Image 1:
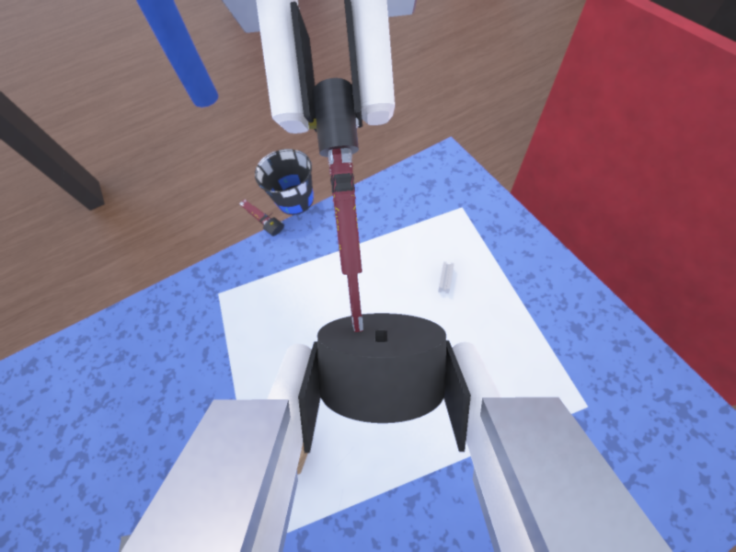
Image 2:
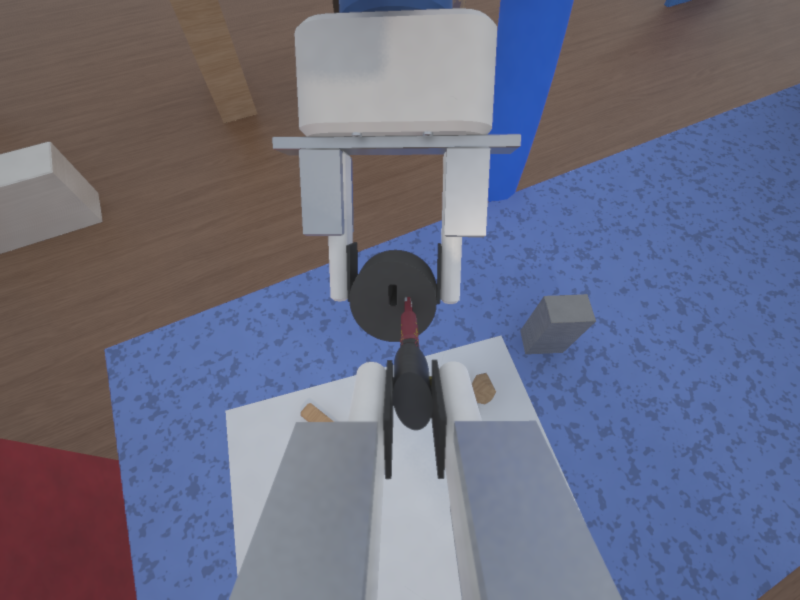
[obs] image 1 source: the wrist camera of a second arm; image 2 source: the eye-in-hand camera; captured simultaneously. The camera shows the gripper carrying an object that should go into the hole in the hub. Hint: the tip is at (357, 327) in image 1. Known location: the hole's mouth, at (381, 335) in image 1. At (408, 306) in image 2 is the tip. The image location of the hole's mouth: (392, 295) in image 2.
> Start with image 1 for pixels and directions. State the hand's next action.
Tilt the object's rear end 5° right, pivoting on its tip. Turn it 8° clockwise, as seen from its rear end. Move the object 8.4 mm right and 5.5 mm towards the camera. Then push it straight in.
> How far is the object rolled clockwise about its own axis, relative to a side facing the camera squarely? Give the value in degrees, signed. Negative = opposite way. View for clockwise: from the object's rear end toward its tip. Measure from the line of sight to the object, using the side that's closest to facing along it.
-4
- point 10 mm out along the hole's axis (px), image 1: (380, 308)
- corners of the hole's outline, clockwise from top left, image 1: (374, 329), (386, 329), (388, 341), (375, 341)
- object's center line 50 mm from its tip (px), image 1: (342, 187)
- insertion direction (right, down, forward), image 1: [0.02, 0.98, 0.19]
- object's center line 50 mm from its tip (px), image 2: (410, 355)
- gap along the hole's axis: 1.4 mm
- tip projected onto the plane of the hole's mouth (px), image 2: (409, 305)
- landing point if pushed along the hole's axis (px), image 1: (357, 330)
